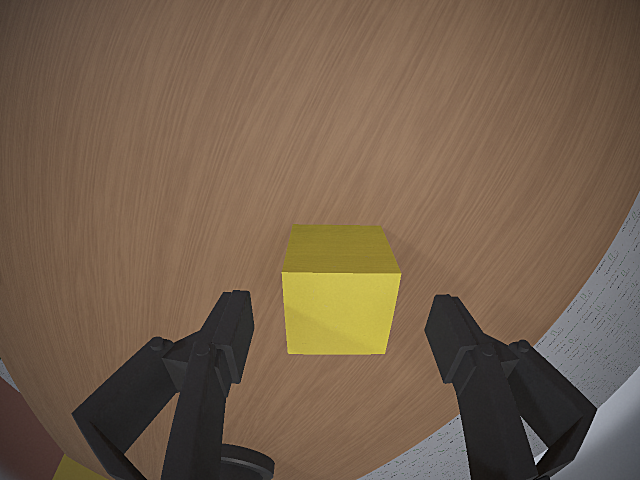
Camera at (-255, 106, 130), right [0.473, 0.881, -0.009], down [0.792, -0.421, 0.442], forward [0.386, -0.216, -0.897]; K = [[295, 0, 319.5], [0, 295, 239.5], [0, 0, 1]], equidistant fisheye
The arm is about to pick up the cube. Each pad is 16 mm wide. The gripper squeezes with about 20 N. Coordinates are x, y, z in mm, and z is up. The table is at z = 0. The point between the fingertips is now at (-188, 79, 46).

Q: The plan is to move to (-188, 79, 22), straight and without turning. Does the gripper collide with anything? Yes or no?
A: No

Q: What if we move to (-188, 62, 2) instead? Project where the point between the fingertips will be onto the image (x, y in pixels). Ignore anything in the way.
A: (309, 270)

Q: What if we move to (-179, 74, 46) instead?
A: (342, 333)
